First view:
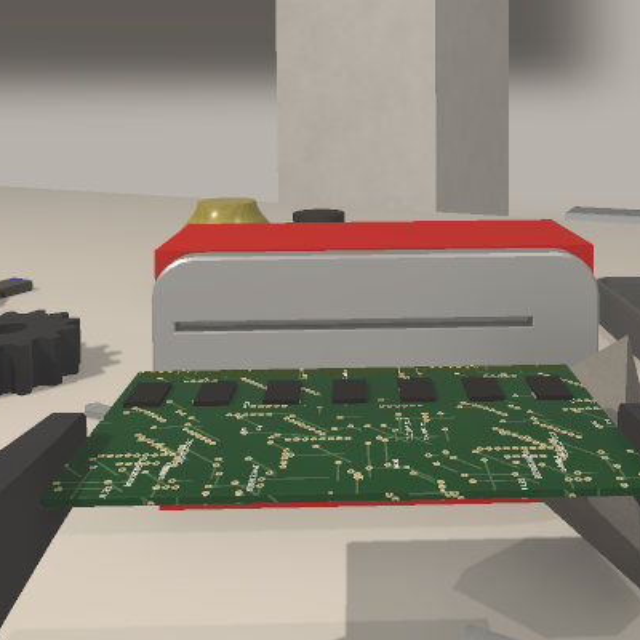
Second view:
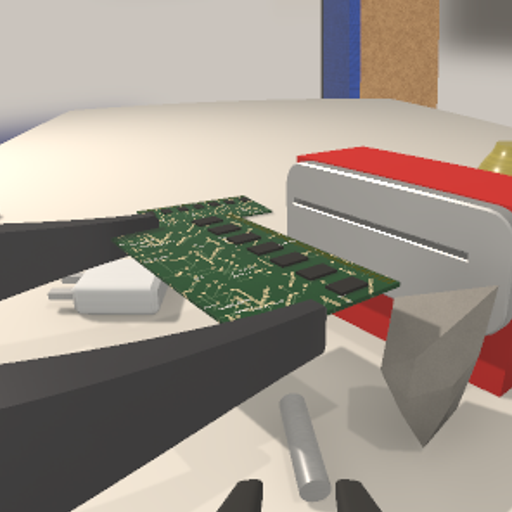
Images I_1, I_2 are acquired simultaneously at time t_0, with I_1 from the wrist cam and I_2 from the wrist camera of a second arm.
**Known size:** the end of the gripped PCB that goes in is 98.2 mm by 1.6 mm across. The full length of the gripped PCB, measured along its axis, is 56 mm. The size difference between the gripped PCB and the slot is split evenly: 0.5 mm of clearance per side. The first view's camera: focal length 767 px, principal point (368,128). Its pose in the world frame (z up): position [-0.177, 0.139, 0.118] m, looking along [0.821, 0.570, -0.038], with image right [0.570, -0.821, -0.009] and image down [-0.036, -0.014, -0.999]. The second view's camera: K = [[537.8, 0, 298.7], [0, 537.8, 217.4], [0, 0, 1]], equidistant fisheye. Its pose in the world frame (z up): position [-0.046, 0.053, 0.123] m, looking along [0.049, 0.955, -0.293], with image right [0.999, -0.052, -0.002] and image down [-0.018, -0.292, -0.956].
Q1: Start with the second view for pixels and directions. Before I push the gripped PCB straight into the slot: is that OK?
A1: Yes. It's lined up and straight, so slide it straight in.
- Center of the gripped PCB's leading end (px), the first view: (353,370)
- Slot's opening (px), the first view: (354,324)
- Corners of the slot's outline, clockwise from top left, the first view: (180,322), (527,317), (527,326), (180,332)
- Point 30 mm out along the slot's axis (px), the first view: (355,362)
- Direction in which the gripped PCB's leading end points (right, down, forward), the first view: [-0.02, -0.04, 1.00]
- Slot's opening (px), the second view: (368,224)
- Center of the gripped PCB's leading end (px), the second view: (300,243)
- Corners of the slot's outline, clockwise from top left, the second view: (295,198), (464,252), (463,259), (295,203)
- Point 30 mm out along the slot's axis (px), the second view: (313,240)
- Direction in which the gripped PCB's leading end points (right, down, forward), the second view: [0.78, -0.18, 0.60]
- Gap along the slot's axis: 35.8 mm
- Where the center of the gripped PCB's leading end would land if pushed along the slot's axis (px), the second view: (367,224)
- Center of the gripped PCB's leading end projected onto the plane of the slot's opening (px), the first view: (353,325)
